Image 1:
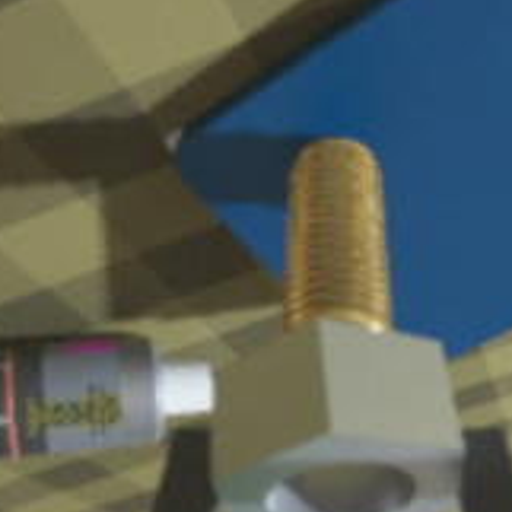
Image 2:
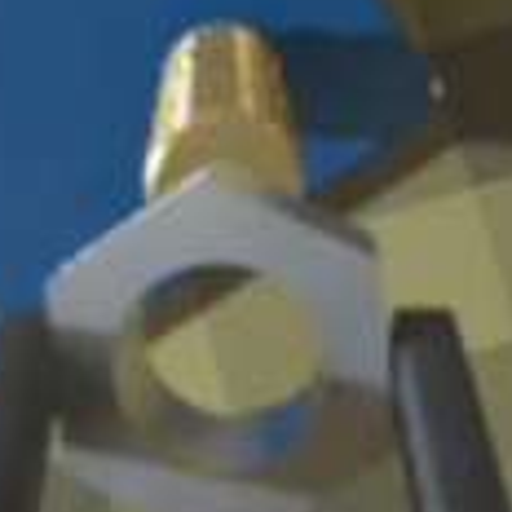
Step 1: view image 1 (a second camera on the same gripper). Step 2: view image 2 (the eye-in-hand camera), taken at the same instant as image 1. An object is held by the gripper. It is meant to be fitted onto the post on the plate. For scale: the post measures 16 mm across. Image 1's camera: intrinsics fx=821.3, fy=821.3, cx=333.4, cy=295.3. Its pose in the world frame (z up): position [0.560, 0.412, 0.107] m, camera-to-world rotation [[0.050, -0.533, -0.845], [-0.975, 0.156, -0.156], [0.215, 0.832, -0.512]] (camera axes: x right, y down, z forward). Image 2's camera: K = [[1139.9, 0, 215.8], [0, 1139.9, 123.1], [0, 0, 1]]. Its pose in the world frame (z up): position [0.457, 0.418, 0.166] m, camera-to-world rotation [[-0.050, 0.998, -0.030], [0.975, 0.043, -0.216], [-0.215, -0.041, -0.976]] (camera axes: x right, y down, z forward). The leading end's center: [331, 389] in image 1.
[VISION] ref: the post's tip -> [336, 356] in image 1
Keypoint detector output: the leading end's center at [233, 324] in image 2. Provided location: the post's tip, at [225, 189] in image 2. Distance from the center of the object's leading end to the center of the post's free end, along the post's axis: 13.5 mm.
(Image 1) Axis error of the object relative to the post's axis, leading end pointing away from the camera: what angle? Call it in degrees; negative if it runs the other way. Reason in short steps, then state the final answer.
If it were straight, the object would be seen about 47° from end-on
It's seen about 59° from end-on
Its tail end leans 59 - 47 = 12° farther from the camera, so its leading end points closer to the camera
So: -12

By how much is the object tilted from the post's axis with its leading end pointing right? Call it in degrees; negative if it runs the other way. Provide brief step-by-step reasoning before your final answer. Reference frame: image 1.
Leading end at [331, 389]
10 mm back along its center line: [339, 466]
If it were straight, that would be at [330, 456]
The difference has a component of 9.2 px right
At about 9.13 px/mm, that's 9.2 / 9.13 = 1.0 mm
Its tail end leans asin(1.0 / 10) = 6° that way, so its leading end points left
So: -6

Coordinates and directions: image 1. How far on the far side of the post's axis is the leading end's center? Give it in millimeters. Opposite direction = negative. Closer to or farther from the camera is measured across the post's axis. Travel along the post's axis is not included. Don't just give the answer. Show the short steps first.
Image 1: leading end at [331, 389], post at [336, 356]
Image 2: leading end at [233, 324], post at [225, 189]
Let g be the gap along the axis, d the offset away from image 1's camera, and s the offset to the right in image 1
s ≈ -0.6 mm
In image 1 it looks 3.8 mm out along the axis: 0.7 g + 0.71 d = 3.8
In image 2 it looks 11.9 mm out along the axis: 0.32 g - 0.95 d - 0.02 s = 11.9
Solving: g = 13.5 mm, d = -8.0 mm
So: -8.0

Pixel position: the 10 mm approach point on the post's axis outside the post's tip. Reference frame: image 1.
[336, 411]

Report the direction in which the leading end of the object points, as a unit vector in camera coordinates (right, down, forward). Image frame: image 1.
[-0.10, -0.79, 0.61]

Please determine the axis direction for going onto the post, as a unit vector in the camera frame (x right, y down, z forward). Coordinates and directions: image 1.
[0.00, -0.65, 0.76]

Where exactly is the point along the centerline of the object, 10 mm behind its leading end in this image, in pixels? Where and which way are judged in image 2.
[223, 355]

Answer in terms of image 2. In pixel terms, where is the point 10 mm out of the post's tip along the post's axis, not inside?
[226, 225]

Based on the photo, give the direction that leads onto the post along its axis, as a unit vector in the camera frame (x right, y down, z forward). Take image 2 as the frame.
[0.00, -0.27, 0.96]

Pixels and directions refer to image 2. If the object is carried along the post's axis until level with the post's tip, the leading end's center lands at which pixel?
[231, 265]

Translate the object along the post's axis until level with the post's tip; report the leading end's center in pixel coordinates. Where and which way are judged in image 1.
[331, 312]
